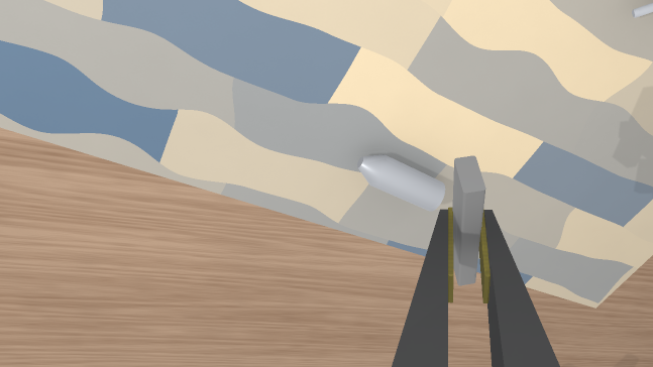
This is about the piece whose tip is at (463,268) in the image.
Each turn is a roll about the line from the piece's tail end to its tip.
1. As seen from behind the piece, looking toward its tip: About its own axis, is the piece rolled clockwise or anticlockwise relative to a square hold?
anticlockwise
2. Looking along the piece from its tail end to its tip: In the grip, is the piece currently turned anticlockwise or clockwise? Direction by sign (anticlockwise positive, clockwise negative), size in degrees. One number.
12
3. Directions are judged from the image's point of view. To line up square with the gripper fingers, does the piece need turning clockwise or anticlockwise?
clockwise
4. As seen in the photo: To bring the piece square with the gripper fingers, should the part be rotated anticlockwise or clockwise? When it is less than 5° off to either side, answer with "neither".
clockwise
